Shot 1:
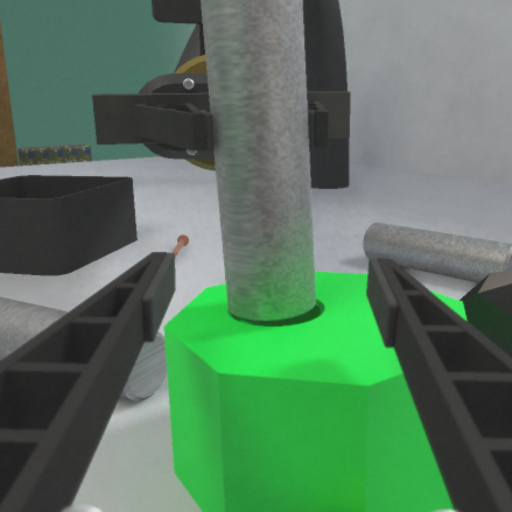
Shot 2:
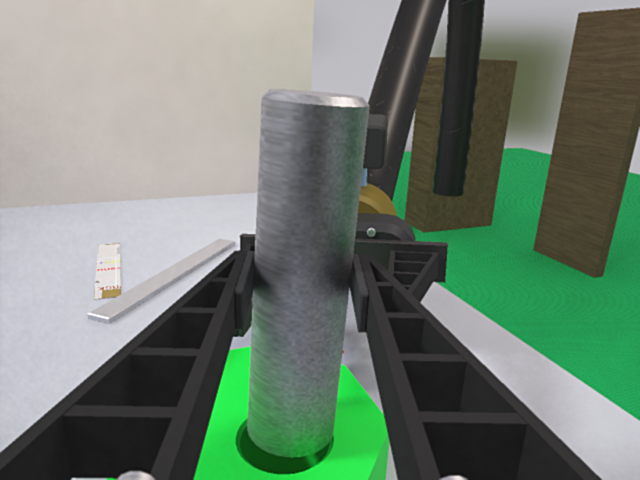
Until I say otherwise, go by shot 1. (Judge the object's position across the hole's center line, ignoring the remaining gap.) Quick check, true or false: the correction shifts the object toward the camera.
False

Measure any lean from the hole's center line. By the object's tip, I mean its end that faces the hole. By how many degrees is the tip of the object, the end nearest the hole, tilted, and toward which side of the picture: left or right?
2° to the right

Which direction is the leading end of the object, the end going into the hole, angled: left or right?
right

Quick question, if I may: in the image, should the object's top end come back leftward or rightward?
It should come back 2° rightward.

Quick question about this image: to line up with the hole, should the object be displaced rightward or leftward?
It should be displaced rightward.

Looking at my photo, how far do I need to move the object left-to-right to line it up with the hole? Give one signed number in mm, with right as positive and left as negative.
+1 mm
